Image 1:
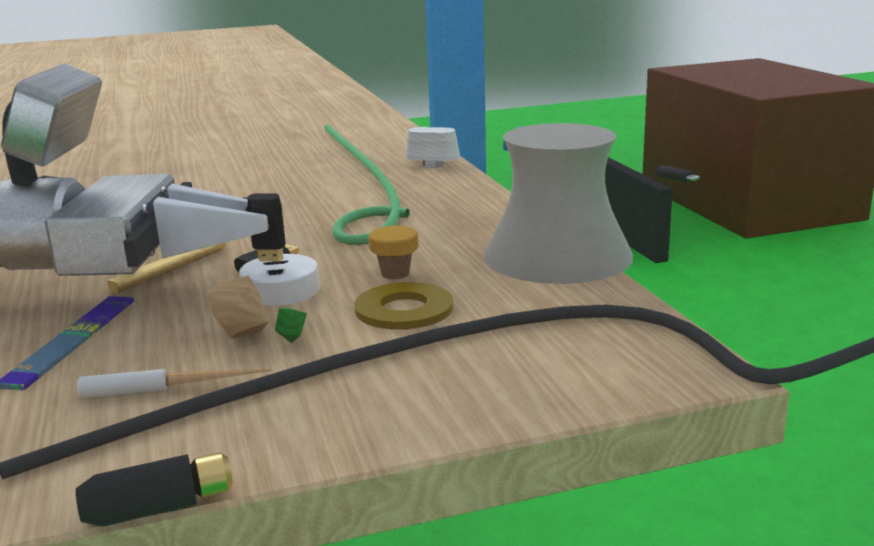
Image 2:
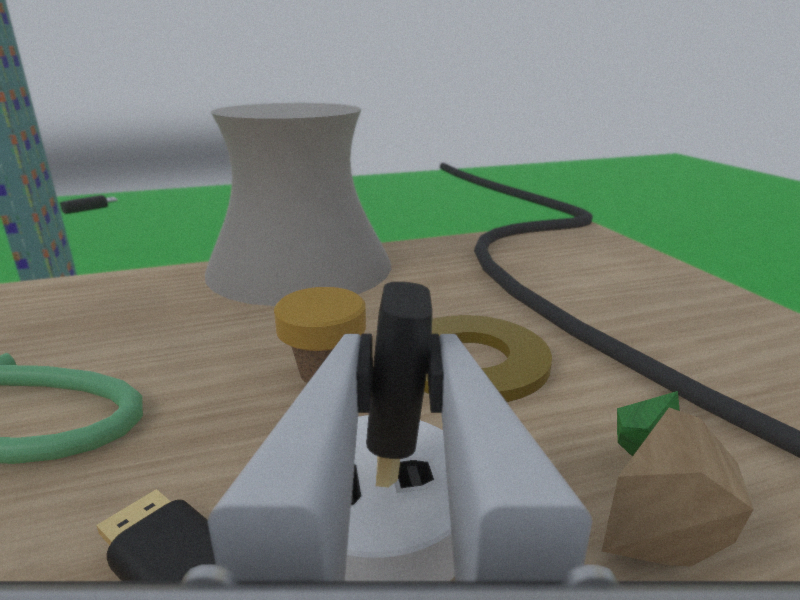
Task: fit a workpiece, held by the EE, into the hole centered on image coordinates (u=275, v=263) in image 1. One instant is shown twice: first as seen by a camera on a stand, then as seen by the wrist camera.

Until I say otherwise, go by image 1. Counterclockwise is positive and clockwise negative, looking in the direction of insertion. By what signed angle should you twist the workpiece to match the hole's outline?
+11°
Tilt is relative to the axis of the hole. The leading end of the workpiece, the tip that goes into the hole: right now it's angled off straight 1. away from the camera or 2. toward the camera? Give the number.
1
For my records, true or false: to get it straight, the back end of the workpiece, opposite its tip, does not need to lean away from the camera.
False
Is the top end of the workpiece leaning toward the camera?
Yes
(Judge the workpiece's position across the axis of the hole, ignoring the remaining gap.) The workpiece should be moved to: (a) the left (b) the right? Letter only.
b
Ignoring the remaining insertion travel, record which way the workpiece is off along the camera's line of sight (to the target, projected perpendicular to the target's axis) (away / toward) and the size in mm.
Toward, 8.4 mm
